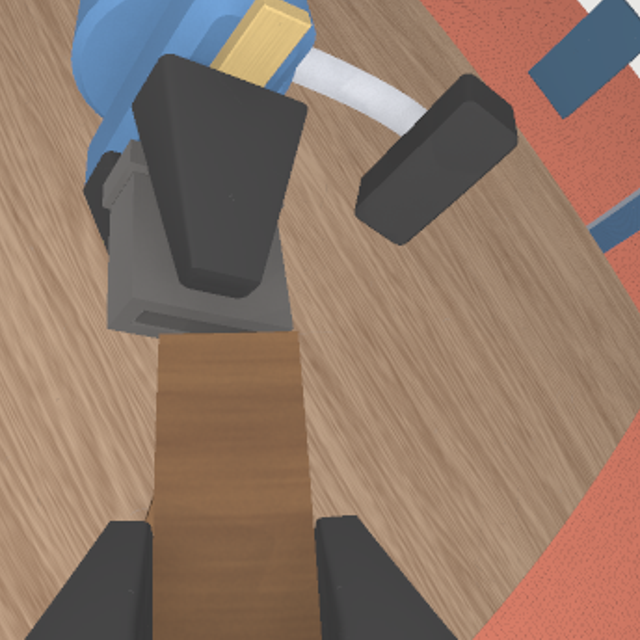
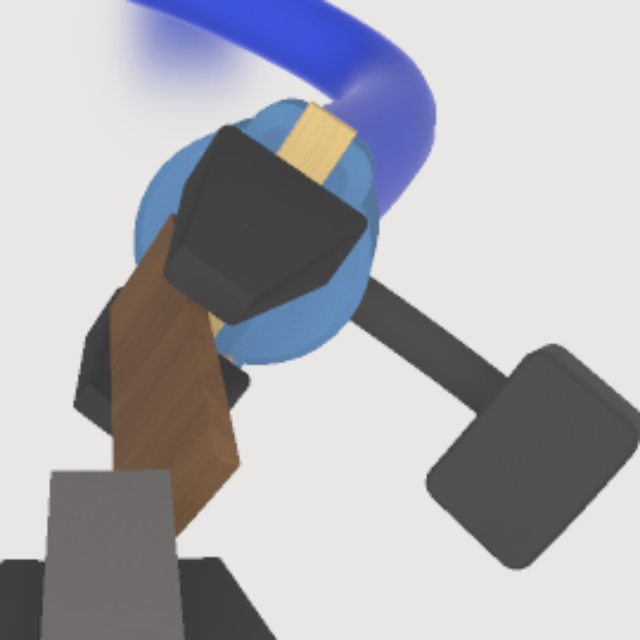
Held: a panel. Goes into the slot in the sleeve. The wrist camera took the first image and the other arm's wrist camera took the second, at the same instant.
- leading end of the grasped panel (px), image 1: (228, 337)
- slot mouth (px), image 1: (201, 329)
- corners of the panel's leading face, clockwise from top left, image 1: (159, 333), (298, 330), (296, 340), (161, 343)
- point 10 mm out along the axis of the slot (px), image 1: (204, 374)
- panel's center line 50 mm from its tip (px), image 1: (235, 603)
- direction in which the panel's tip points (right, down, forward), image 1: [-0.03, -0.76, 0.65]
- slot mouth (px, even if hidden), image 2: (111, 559)
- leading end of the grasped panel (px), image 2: (175, 522)
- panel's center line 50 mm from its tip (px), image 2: (154, 327)
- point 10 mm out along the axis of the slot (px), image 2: (110, 504)
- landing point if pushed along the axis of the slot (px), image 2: (177, 554)
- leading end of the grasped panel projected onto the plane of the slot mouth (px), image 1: (226, 311)
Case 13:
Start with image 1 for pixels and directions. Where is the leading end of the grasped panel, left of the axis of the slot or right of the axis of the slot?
right
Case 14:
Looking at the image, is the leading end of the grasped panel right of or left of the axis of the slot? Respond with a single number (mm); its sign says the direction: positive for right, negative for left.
5.2
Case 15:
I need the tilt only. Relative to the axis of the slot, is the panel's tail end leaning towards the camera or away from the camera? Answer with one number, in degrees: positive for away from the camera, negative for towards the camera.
-1.8
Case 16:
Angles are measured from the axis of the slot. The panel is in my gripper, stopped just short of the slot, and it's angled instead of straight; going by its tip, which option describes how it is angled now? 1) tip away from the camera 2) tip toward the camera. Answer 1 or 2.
1
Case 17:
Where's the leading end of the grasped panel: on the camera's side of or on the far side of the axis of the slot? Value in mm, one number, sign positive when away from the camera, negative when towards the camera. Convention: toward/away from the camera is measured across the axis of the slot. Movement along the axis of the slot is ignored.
-7.1
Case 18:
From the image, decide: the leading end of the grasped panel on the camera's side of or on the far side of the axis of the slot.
camera's side
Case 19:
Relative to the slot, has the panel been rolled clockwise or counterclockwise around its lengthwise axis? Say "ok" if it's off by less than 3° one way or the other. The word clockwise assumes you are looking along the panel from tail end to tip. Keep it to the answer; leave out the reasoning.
counterclockwise
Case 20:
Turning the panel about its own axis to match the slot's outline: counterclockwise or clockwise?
clockwise
